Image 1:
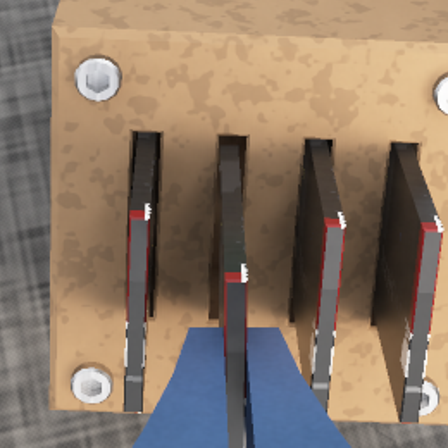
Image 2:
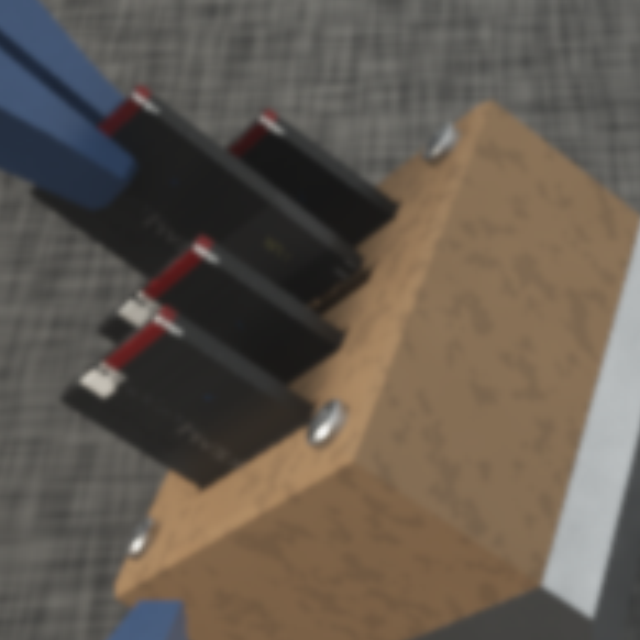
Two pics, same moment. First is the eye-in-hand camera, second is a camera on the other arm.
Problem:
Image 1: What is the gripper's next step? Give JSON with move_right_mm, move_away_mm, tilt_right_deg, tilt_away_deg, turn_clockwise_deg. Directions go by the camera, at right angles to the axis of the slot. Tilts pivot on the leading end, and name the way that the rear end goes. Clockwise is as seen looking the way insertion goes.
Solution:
{"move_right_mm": -0.1, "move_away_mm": 0.0, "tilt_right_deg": 0, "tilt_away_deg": 3, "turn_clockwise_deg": 3}
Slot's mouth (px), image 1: (227, 231)
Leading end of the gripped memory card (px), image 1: (228, 238)
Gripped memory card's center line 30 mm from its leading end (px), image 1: (234, 382)
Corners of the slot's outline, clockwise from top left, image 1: (219, 136), (247, 137), (234, 322), (208, 321)
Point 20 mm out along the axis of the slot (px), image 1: (231, 326)
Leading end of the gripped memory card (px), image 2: (303, 305)
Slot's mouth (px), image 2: (314, 312)
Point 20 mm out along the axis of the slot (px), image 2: (175, 216)
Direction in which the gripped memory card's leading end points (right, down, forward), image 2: [0.73, 0.59, 0.36]
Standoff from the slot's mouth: 1.6 mm
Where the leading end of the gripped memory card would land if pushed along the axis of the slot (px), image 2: (314, 312)
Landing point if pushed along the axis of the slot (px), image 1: (228, 231)
